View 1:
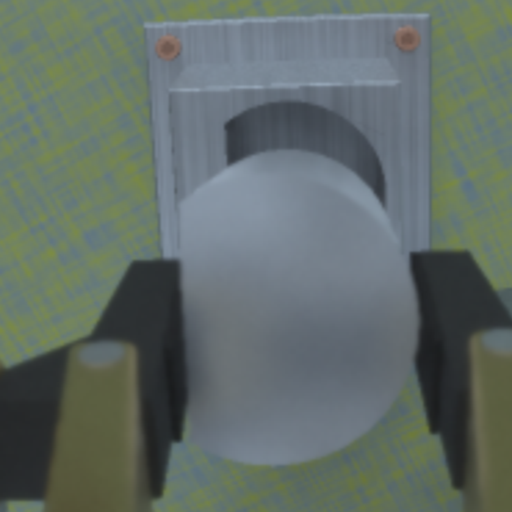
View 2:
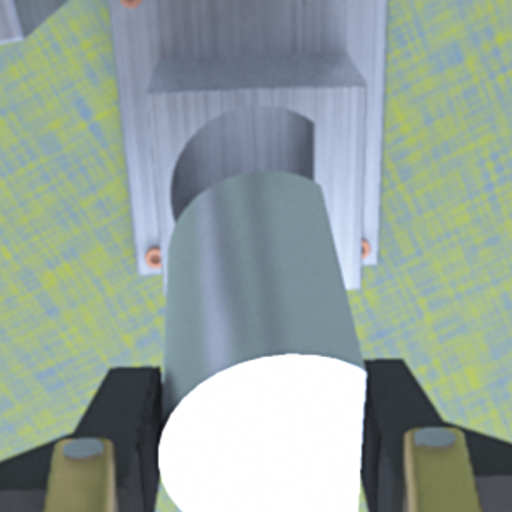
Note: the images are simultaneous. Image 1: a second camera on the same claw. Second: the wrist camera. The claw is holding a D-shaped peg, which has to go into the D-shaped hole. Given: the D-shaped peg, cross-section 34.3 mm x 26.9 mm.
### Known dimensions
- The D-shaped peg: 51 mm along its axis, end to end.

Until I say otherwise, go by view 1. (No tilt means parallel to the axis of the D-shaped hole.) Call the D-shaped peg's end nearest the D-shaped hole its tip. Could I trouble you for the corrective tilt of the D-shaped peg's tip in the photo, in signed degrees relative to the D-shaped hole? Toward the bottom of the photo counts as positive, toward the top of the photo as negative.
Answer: -9°
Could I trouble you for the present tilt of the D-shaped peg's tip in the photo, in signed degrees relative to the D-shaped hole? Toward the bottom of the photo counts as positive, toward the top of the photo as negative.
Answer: +9°
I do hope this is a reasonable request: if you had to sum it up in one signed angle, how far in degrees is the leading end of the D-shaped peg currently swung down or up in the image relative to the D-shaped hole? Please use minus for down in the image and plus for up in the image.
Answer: -9°
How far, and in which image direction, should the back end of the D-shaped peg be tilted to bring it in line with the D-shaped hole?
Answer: 2° to the right
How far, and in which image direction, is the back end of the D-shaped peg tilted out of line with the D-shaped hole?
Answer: 2° to the left
